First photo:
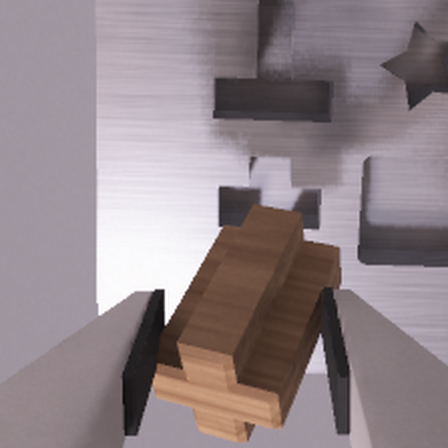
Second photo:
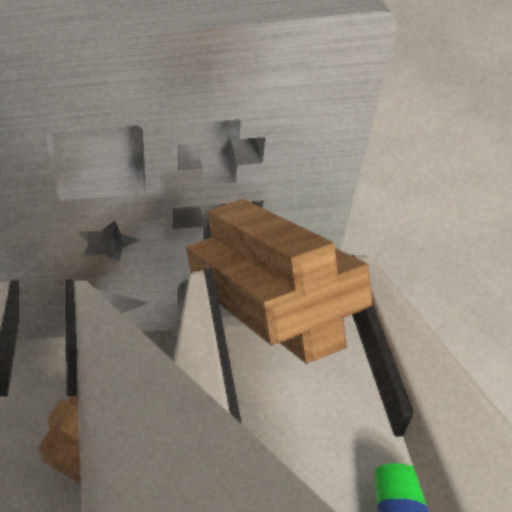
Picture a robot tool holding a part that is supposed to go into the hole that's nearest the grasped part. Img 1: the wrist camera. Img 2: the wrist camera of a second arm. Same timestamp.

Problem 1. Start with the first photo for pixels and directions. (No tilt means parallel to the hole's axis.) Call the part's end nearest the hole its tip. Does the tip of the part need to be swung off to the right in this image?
No.
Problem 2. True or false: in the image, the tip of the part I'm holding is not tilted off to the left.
True
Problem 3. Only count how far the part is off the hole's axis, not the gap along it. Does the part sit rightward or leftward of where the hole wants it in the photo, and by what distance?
Rightward, 3 mm
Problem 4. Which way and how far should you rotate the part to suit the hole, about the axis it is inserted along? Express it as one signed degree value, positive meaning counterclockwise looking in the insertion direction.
-2°
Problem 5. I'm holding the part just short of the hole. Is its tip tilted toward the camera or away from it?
Toward the camera.
